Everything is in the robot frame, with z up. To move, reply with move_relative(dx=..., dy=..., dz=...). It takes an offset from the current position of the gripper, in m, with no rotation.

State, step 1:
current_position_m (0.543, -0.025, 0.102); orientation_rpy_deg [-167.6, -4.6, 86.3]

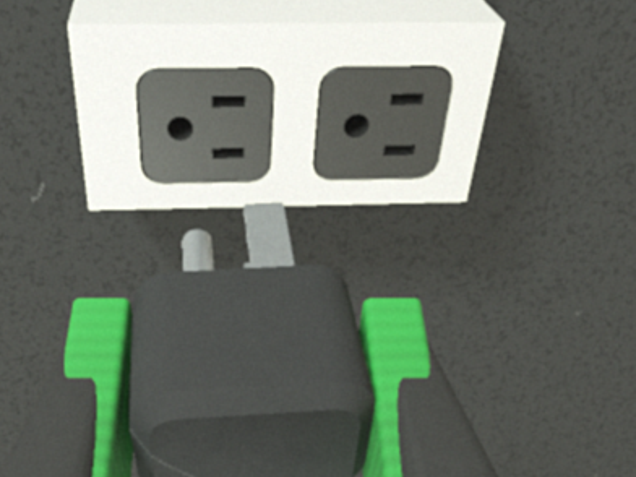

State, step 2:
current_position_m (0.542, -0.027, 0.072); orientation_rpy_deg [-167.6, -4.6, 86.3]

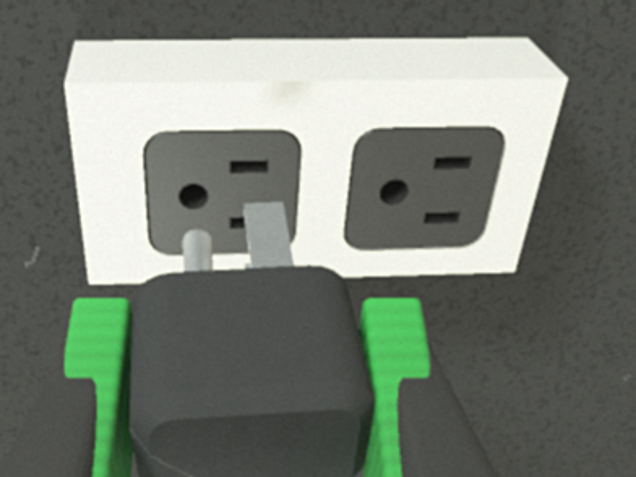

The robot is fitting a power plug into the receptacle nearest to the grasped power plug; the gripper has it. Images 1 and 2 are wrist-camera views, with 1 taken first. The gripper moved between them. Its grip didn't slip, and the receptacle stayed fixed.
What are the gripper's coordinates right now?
(0.542, -0.027, 0.072)
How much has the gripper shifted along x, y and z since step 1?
(-0.001, -0.002, -0.030)
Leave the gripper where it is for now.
move_relative(dx=0.000, dy=0.000, dz=0.000)
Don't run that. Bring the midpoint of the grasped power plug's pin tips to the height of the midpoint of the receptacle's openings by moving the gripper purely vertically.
move_relative(dx=0.000, dy=0.000, dz=-0.028)
